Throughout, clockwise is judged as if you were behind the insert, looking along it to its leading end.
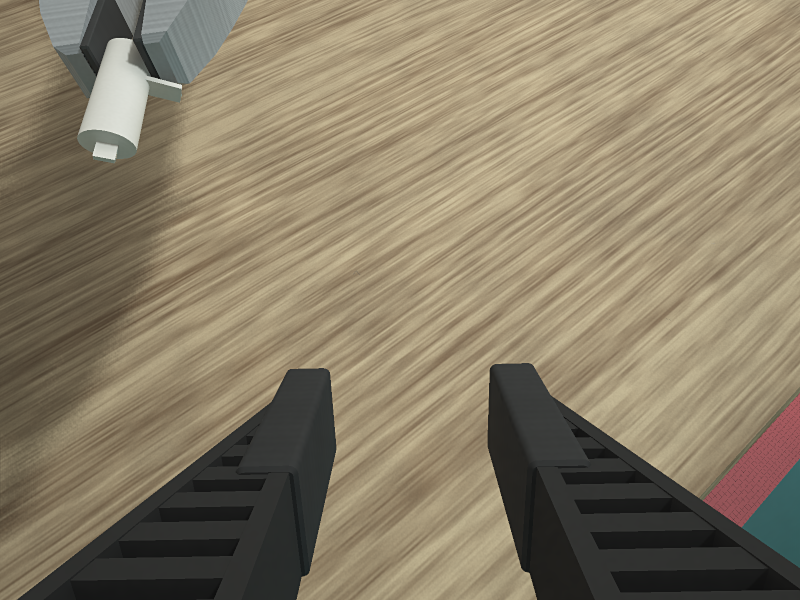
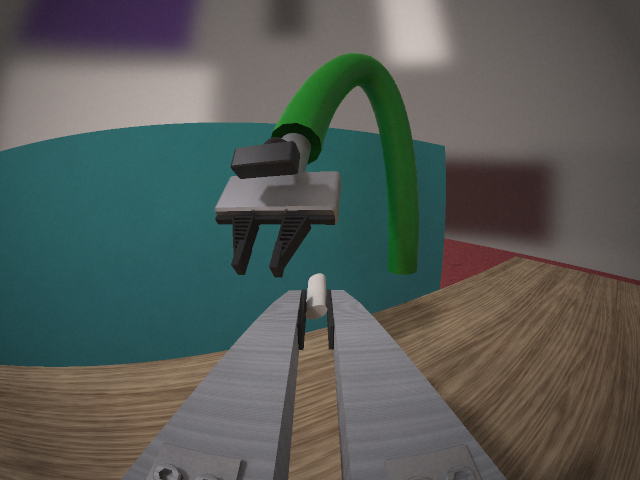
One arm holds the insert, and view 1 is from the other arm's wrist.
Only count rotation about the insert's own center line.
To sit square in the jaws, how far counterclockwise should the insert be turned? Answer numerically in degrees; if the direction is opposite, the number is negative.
-27
